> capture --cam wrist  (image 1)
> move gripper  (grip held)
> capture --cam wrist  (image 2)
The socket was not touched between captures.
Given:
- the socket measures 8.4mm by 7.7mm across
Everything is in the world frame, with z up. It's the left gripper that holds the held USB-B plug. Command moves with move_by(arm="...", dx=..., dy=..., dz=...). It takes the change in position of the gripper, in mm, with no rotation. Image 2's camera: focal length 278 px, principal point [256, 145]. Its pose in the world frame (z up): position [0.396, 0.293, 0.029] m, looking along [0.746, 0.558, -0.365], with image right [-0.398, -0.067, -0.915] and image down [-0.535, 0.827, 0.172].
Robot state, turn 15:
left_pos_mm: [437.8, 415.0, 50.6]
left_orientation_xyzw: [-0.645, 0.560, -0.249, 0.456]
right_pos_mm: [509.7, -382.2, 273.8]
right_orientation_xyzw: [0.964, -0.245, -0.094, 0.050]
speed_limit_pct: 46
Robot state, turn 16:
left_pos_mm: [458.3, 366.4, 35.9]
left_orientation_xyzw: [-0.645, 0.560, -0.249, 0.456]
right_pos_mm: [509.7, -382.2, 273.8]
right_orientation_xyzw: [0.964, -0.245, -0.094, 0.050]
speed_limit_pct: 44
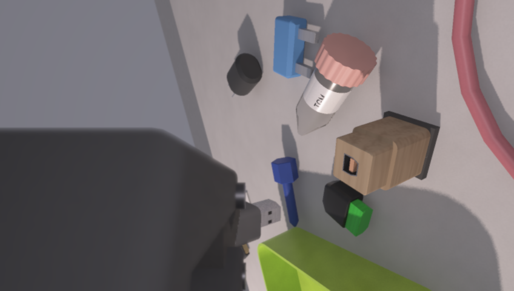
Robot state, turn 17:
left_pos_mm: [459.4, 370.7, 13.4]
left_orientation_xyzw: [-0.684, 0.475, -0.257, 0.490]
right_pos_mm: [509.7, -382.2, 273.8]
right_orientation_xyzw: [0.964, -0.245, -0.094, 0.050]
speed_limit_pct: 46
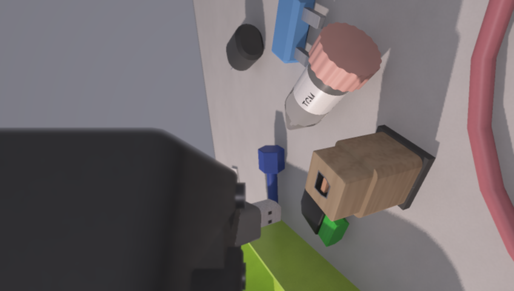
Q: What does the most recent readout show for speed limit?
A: 46%
